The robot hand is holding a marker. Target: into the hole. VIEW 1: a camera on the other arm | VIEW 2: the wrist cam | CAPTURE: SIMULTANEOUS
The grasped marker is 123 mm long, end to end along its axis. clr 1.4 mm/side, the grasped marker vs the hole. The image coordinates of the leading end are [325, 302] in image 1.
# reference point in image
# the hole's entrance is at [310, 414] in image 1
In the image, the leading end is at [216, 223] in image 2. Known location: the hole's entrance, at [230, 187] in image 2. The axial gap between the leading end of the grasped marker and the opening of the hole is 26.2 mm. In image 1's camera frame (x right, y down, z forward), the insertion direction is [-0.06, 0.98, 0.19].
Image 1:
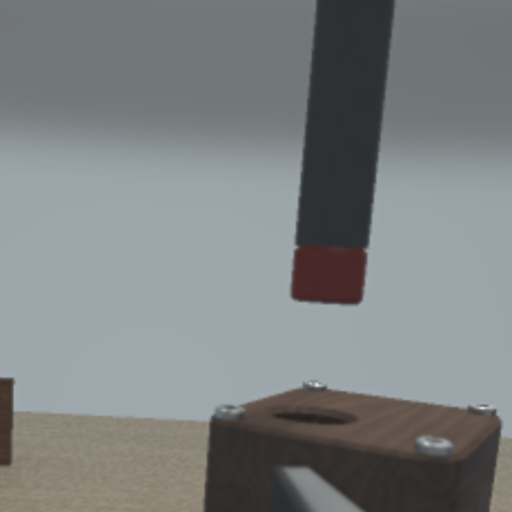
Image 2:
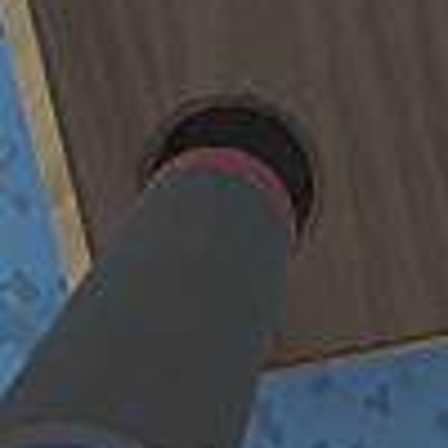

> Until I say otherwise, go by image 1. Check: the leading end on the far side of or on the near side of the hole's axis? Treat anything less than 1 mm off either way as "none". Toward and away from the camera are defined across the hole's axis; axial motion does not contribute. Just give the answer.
none
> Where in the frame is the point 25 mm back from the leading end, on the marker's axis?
[336, 189]
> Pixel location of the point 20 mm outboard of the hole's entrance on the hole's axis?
[319, 329]
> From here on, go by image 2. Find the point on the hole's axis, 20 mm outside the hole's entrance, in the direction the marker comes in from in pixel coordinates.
[216, 219]
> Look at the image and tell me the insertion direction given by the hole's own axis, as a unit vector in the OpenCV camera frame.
[0.00, -0.24, 0.97]
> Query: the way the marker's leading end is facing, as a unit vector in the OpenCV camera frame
[0.00, -0.24, 0.97]
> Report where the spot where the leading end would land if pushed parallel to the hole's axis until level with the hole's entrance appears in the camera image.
[235, 181]
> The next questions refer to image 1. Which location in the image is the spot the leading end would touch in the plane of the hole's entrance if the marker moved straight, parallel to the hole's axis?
[314, 414]
